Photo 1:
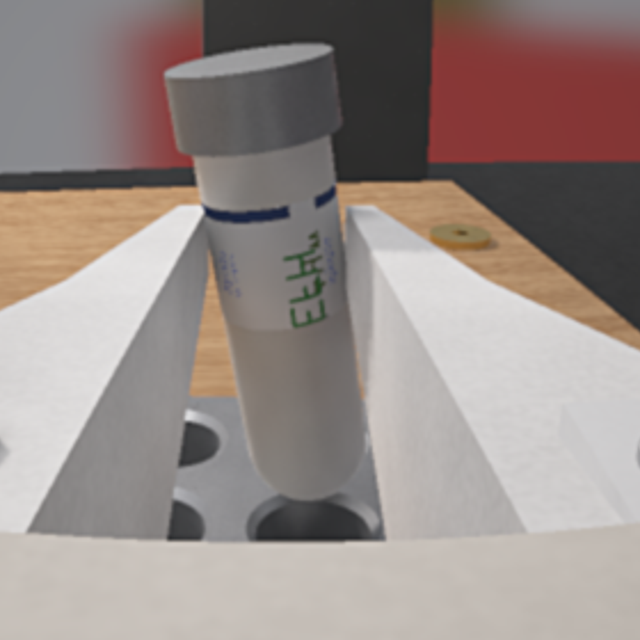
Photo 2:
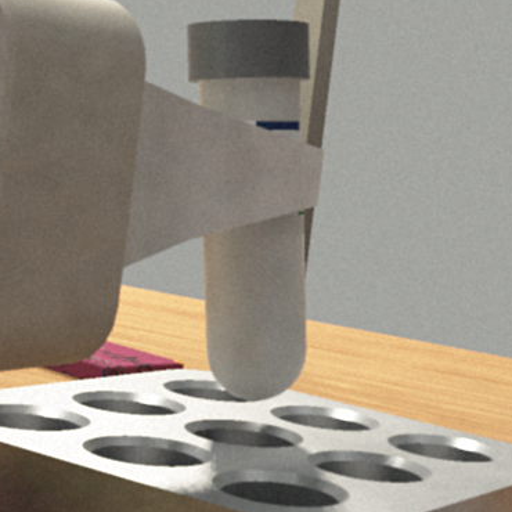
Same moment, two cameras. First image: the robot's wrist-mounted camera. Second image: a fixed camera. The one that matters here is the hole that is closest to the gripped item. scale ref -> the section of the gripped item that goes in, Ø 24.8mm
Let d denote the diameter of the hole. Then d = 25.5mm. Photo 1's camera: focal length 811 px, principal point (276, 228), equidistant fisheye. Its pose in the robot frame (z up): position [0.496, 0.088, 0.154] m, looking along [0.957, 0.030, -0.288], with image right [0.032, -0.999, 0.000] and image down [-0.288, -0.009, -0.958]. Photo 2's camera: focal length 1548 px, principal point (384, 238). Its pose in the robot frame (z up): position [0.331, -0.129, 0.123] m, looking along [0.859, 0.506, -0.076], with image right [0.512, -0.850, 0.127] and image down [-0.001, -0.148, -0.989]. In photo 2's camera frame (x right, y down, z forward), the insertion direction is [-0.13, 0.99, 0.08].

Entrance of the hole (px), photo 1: (313, 527)
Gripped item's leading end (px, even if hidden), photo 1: (314, 486)
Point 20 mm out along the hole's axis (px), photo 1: (315, 451)
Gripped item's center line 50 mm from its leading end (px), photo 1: (281, 278)
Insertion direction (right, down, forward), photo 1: [0.00, 0.96, 0.29]
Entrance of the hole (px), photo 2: (244, 432)
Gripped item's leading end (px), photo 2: (257, 399)
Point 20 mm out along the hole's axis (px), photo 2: (253, 352)
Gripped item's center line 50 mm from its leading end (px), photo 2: (252, 196)
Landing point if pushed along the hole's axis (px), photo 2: (254, 430)
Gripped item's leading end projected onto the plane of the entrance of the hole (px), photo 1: (313, 515)
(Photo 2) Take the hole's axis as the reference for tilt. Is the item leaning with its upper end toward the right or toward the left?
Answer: Its upper end is leaning toward the left.
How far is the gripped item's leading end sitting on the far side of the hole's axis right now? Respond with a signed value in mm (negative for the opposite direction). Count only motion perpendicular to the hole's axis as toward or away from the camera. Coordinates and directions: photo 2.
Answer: 4
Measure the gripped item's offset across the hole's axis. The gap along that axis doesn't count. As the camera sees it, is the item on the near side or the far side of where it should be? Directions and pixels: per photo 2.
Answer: the far side
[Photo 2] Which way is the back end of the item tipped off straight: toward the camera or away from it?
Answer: The back end is tipped away from the camera.
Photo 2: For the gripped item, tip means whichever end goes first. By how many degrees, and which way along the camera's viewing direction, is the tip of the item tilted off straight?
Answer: 2° toward the camera
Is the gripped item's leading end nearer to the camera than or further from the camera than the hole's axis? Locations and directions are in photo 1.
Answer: Further
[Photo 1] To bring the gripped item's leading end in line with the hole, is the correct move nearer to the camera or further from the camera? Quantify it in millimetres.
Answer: Nearer, 4 mm
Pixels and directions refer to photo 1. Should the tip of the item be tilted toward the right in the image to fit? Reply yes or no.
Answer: no
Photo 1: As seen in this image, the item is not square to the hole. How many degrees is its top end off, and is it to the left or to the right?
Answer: 8 degrees, to the left
